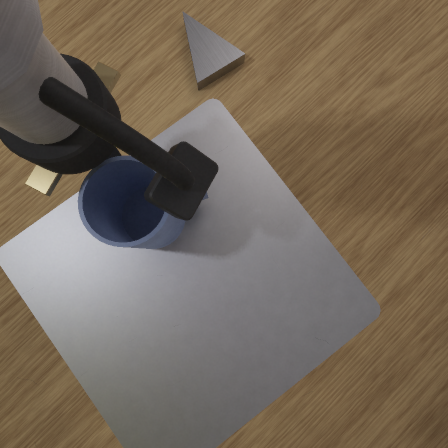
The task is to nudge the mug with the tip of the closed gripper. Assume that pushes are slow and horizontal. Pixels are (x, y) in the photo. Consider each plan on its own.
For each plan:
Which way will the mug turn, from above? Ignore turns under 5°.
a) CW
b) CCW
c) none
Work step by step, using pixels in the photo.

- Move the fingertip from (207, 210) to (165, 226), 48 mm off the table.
Center of mass: (149, 208)
Looking along the push, its line passes 22 mm left of the center of mass.
Pushing on the left turns it clockwise.
Answer: a

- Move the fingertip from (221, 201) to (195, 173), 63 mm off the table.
Center of mass: (149, 208)
Looking along the push, its line passes 53 mm right of the center of mass.
Pushing on the right turns it counterclockwise.
Answer: b

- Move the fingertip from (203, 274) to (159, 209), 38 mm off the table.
Center of mass: (149, 208)
Looking along the push, its line passes 7 mm right of the center of mass.
Pushing on the right turns it counterclockwise.
Answer: b

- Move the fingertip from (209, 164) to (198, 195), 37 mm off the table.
Center of mass: (149, 208)
Looking along the push, its line passes 39 mm left of the center of mass.
Pushing on the left turns it clockwise.
Answer: a

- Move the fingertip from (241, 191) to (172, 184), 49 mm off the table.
Center of mass: (149, 208)
Looking along the push, its line passes 24 mm right of the center of mass.
Pushing on the right turns it counterclockwise.
Answer: b
